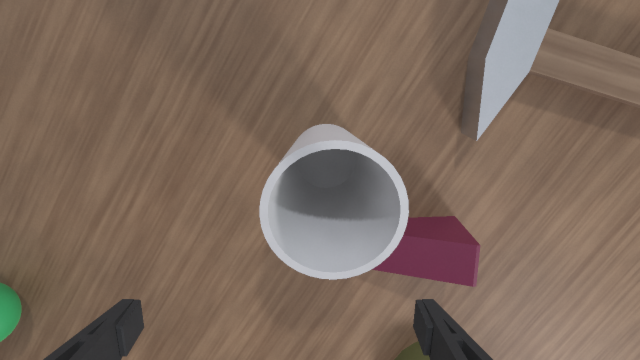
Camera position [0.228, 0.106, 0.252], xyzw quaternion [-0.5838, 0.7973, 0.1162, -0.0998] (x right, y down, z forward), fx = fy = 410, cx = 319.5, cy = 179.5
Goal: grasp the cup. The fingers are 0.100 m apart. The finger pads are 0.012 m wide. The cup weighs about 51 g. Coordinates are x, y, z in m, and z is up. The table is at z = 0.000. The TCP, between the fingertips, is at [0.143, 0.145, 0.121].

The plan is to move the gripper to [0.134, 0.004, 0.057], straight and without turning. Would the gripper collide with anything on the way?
Yes.

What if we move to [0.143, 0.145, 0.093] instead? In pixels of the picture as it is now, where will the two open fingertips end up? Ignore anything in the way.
[168, 272] and [398, 273]

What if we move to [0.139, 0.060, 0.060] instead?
[353, 197] and [551, 198]

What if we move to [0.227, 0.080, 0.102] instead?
[236, 27] and [525, 32]

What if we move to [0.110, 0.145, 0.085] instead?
[202, 321] and [410, 320]

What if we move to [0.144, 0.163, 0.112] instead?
[108, 307] and [364, 307]

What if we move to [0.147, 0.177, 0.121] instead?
[59, 327] and [330, 327]

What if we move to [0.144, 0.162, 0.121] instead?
[99, 323] and [370, 323]
